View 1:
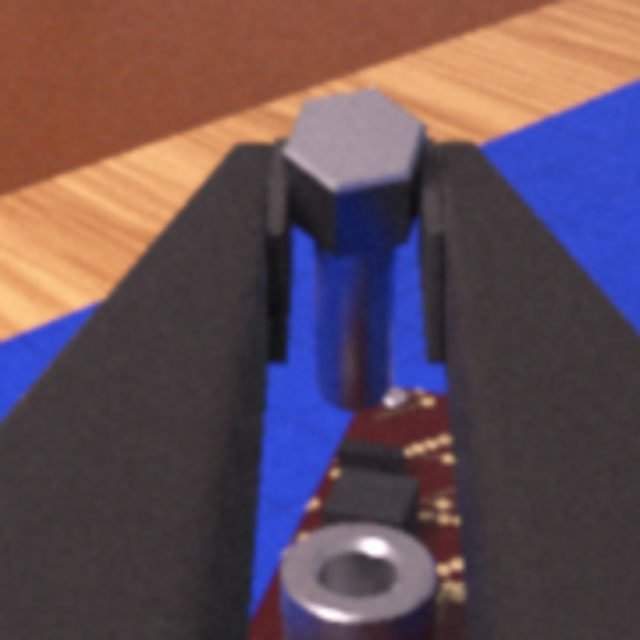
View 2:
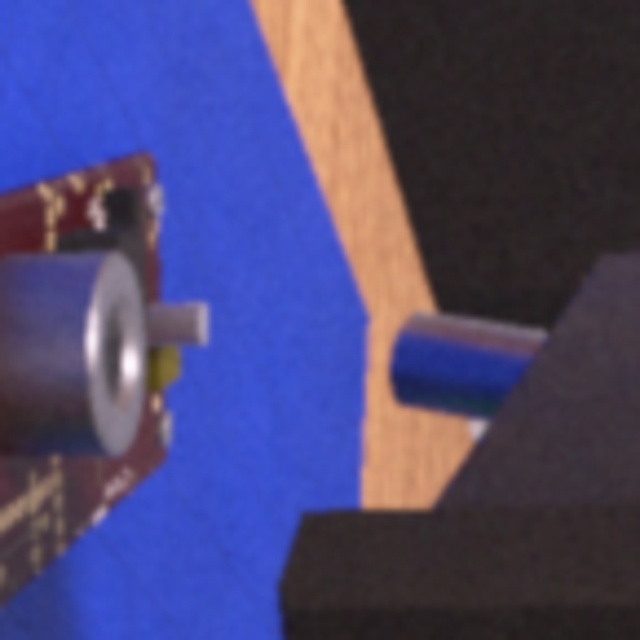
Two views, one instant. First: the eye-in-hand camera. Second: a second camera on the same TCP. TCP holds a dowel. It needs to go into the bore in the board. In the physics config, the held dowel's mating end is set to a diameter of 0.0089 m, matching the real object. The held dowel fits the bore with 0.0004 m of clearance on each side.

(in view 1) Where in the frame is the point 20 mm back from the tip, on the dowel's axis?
(354, 268)
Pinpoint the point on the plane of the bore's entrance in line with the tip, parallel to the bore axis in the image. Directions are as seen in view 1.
(356, 584)
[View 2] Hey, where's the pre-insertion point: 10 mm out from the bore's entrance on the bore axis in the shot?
(226, 351)
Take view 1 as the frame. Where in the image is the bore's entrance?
(358, 568)
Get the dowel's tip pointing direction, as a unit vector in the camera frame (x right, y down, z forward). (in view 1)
[0.04, 0.76, 0.65]
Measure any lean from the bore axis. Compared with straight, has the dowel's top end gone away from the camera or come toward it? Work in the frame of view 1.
Toward
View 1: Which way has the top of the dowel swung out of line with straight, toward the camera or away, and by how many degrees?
Toward the camera, 23°
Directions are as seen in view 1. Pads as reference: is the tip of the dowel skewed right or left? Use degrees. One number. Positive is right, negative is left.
-1
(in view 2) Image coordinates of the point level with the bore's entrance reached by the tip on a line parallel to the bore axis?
(112, 366)
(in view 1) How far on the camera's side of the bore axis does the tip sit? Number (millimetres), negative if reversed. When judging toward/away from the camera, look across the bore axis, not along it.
+3.3
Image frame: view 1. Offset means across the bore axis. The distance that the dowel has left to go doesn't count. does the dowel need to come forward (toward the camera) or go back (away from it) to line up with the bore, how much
back, 3.3 mm
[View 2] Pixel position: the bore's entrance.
(120, 353)
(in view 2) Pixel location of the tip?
(413, 359)
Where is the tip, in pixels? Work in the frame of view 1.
(353, 380)
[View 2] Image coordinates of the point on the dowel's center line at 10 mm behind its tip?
(511, 377)
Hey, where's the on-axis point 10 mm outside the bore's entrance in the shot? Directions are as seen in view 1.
(357, 497)
